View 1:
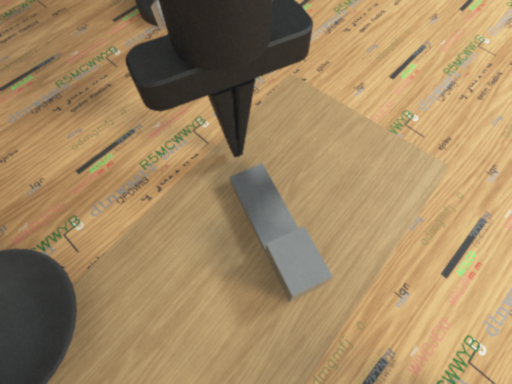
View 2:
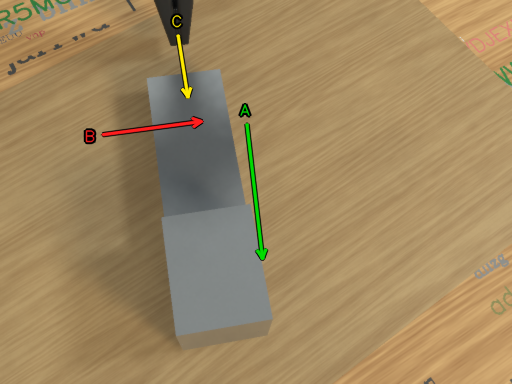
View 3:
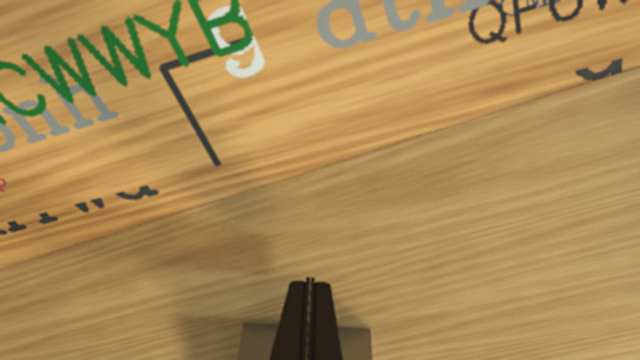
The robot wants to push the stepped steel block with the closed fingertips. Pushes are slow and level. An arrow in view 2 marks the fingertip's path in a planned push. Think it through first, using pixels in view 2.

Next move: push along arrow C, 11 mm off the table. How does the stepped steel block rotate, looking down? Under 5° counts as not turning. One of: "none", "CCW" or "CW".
Center of mass: [207, 221]
Path: [178, 35] to [187, 96]
The line of the push goes through the center of mass.
That leaves almost no lever to turn it.
Answer: none
